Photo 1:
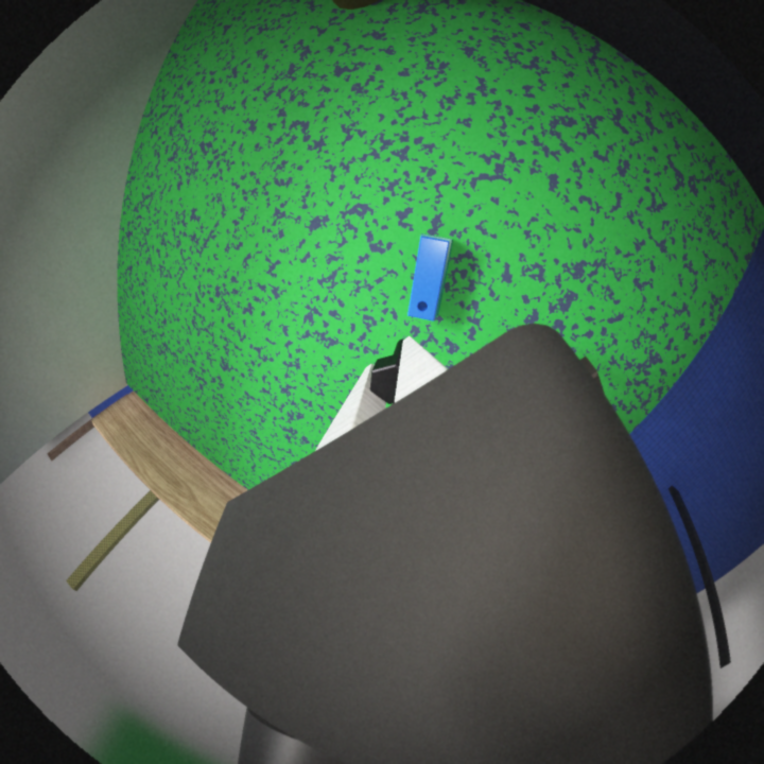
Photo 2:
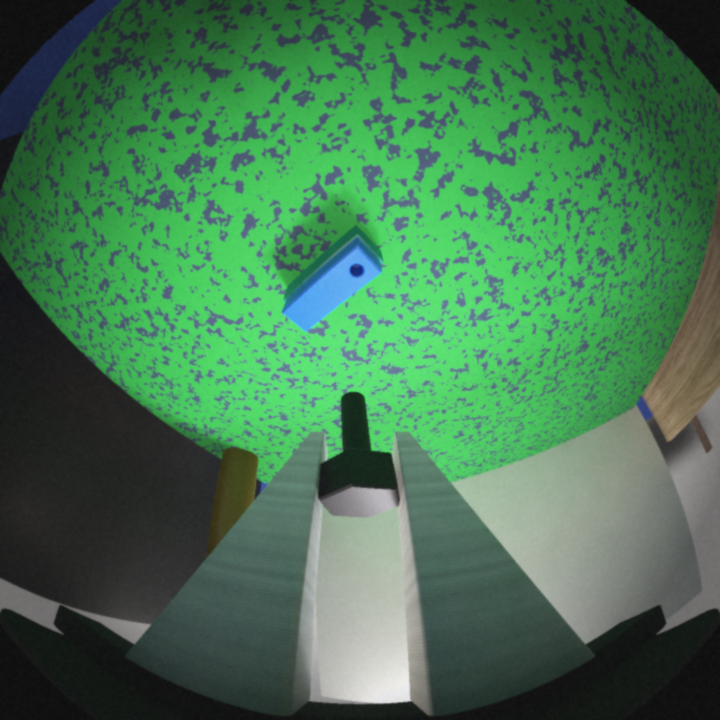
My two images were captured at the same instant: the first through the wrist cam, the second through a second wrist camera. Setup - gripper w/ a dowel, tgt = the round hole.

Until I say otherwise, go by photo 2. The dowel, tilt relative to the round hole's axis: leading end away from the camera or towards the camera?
away

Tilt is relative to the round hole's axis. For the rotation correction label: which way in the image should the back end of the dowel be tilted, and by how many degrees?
Left, 4°

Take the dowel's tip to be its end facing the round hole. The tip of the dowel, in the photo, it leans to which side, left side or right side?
left

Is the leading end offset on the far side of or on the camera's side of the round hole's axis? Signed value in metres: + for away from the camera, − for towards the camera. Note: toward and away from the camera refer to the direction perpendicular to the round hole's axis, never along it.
0.0027

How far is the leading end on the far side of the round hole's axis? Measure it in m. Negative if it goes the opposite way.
0.0027

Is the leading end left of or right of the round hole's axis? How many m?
0.0010 m left

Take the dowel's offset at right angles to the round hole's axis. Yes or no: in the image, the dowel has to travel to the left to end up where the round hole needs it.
No
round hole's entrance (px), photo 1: (422, 306)
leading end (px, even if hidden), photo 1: (404, 344)
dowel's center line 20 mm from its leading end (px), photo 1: (397, 367)
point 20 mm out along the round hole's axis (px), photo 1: (419, 313)
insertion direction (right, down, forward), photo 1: [0.22, -0.48, 0.85]
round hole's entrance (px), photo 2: (356, 270)
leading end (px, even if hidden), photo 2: (352, 398)
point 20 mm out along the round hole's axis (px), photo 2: (356, 287)
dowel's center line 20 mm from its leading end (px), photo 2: (357, 455)
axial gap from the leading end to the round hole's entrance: 0.0846 m
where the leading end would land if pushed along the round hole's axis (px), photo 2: (354, 275)
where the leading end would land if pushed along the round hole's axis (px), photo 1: (421, 303)
